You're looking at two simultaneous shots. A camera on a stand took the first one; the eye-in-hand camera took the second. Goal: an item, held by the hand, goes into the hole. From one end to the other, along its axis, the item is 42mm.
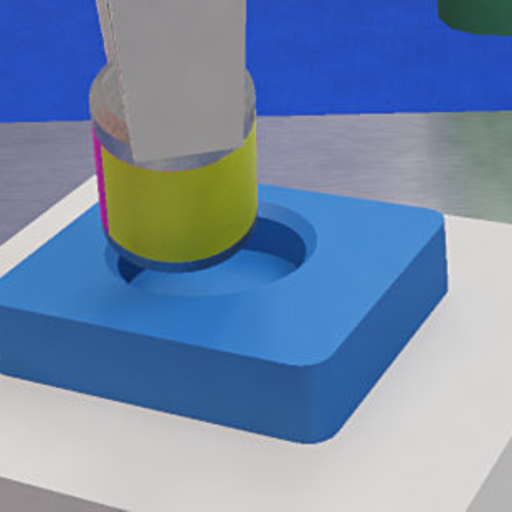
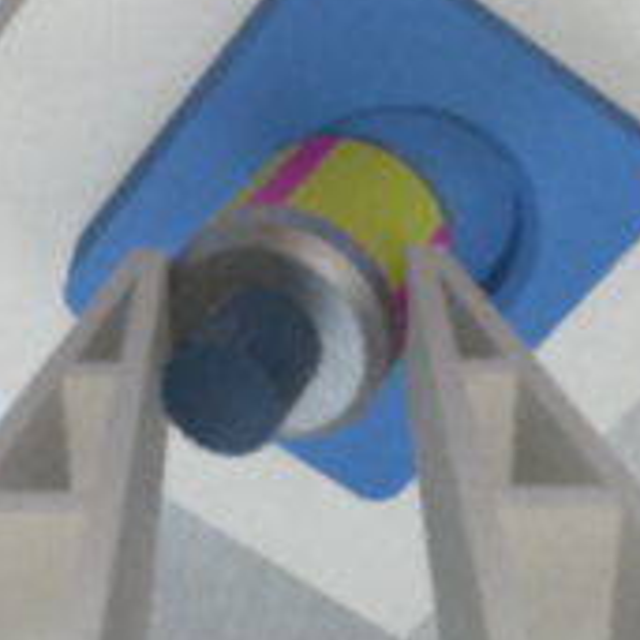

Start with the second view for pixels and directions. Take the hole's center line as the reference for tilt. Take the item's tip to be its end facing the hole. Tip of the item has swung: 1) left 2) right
2
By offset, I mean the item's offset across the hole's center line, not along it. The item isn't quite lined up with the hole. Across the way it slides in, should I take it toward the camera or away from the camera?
away
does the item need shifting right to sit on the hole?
yes
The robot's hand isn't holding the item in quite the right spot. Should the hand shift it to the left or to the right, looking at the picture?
It should shift it to the right.
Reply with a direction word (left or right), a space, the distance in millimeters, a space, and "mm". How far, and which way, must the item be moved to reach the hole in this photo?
right 5.0 mm
